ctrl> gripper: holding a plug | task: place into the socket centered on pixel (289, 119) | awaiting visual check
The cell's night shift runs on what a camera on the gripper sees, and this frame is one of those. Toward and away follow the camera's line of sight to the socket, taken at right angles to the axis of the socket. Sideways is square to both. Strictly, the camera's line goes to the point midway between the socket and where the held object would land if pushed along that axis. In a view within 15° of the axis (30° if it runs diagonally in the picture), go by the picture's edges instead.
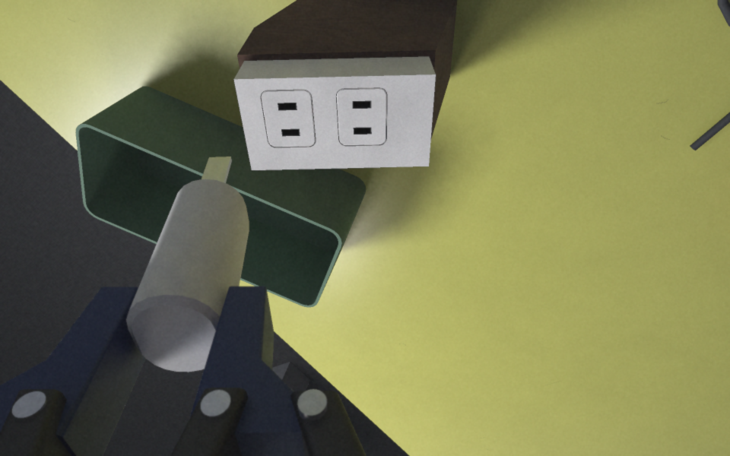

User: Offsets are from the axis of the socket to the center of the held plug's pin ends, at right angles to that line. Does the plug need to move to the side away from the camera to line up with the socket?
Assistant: Yes
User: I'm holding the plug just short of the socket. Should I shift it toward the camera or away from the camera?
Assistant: I should shift it away from the camera.
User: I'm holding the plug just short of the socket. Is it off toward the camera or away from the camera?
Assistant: It's off toward the camera.
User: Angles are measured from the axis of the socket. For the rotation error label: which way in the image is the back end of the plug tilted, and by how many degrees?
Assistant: Right, 4°
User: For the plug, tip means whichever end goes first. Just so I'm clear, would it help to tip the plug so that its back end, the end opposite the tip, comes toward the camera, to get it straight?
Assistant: No
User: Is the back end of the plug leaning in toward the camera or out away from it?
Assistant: toward
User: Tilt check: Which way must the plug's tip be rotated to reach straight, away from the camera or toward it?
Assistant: The tip must be rotated 2° toward the camera.
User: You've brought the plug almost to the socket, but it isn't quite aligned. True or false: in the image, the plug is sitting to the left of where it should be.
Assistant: True
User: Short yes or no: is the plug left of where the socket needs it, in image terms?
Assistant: Yes
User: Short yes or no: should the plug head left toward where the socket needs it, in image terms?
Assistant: No
